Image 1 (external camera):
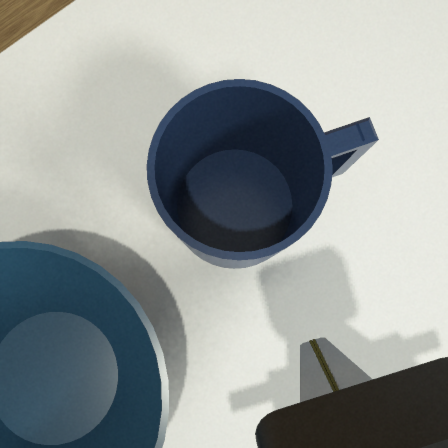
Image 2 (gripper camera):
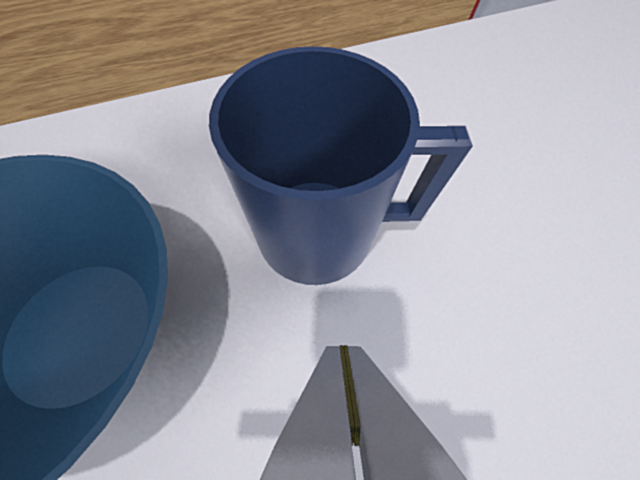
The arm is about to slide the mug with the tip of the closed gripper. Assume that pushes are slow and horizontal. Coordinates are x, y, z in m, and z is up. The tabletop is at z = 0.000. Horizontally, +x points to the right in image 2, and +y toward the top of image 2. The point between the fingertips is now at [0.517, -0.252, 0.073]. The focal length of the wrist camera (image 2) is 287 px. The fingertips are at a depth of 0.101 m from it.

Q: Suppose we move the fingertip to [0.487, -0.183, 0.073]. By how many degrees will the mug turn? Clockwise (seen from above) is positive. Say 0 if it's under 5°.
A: 23
